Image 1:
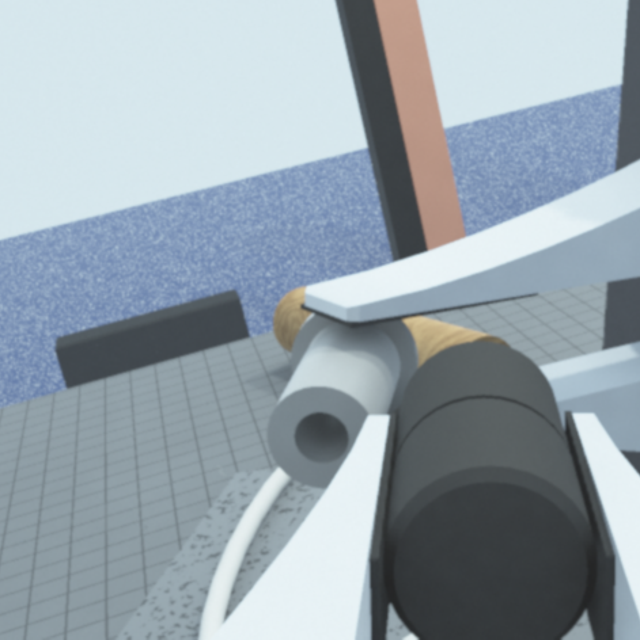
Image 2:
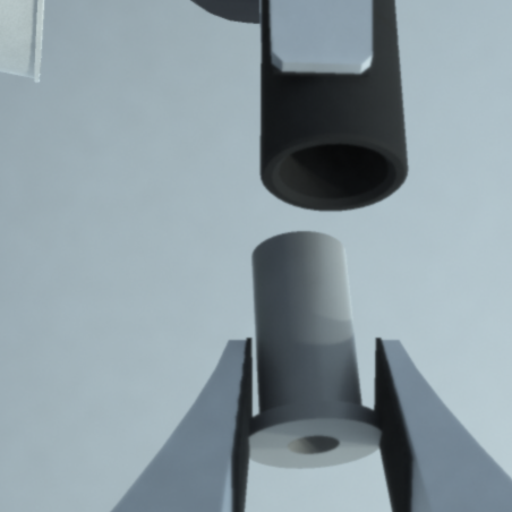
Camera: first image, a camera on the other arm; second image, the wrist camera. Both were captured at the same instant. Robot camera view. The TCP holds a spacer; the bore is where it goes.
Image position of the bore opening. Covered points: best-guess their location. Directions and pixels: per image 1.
x=478, y=415
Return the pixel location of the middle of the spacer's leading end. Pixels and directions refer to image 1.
x=321, y=437
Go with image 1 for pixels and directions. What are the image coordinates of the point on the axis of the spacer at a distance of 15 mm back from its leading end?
x=343, y=386
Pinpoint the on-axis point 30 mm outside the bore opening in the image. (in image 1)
x=472, y=336
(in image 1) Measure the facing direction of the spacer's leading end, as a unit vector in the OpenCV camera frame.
[-0.07, 0.24, -0.97]
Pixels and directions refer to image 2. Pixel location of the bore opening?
x=334, y=177
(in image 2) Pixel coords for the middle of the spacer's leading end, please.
x=298, y=256
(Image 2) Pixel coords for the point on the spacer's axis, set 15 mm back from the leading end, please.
x=307, y=365
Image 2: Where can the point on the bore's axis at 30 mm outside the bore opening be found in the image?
x=343, y=441
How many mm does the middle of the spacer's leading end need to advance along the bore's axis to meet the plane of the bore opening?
1.6 mm
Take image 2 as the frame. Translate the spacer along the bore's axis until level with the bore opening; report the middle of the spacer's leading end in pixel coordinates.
x=298, y=245
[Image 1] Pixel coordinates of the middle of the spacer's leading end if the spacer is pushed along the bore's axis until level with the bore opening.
x=320, y=443
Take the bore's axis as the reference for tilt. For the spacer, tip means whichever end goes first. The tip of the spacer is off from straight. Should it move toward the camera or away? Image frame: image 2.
toward
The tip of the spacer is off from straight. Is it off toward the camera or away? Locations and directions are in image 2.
away
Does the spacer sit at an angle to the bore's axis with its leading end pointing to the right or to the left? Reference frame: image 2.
Left
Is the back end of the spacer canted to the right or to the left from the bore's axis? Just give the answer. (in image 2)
Right
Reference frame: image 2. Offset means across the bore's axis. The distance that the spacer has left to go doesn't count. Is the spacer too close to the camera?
No.
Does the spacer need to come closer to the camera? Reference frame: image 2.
Yes.
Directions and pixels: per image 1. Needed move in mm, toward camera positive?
5.0 mm
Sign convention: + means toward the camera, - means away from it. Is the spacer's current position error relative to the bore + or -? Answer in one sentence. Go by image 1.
The error is -.
